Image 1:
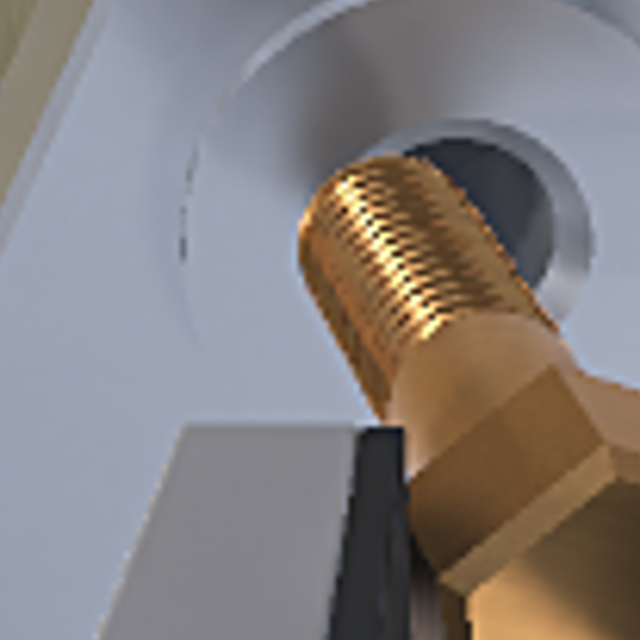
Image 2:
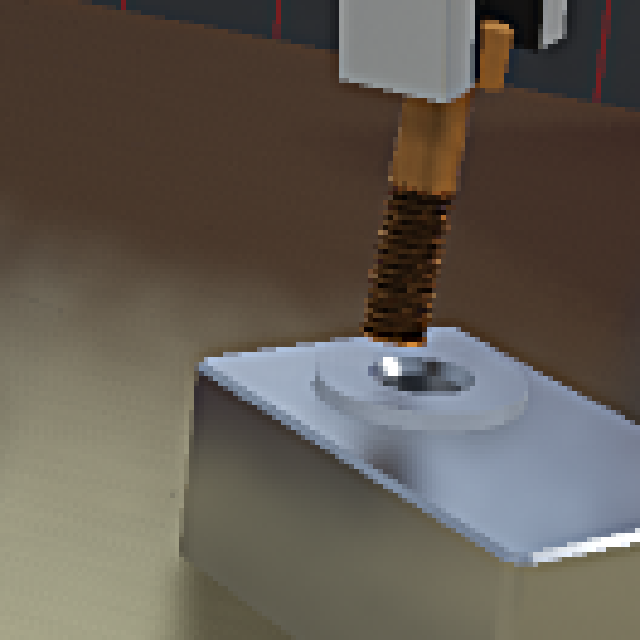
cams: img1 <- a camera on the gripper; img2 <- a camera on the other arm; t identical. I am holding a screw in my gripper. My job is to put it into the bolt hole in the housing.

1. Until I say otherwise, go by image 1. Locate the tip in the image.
[382, 236]
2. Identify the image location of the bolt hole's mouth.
[456, 247]
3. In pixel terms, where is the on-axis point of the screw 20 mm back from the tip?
[500, 427]
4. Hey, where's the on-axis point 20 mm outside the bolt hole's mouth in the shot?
[497, 436]
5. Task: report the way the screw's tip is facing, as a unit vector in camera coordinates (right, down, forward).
[-0.28, -0.34, 0.90]
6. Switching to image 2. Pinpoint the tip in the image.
[392, 339]
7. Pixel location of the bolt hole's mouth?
[422, 375]
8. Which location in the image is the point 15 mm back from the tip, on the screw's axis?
[417, 210]
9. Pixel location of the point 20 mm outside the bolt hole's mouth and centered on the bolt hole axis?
[441, 207]
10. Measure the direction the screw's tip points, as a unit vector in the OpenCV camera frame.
[-0.20, 0.98, 0.06]
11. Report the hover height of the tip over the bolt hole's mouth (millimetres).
4.6
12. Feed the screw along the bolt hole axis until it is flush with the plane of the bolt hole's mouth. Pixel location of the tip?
[388, 377]
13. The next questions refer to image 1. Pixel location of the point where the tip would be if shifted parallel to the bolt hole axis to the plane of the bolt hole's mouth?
[376, 198]
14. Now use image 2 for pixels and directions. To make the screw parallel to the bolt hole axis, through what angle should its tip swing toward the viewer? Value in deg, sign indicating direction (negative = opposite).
-8
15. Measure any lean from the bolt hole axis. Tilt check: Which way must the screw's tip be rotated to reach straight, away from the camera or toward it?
The tip must be rotated 8° away from the camera.
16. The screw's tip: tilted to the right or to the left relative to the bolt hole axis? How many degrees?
5° left
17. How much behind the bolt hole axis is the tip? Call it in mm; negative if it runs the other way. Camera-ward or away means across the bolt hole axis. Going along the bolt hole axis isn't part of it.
-2.0
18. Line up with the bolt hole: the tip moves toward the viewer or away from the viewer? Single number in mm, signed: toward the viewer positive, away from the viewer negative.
-2.0
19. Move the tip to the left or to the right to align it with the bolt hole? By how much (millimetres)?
3.9 mm right
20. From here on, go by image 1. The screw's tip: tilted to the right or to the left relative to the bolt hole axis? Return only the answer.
left
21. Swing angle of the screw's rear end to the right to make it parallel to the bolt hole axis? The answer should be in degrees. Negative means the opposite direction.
-9
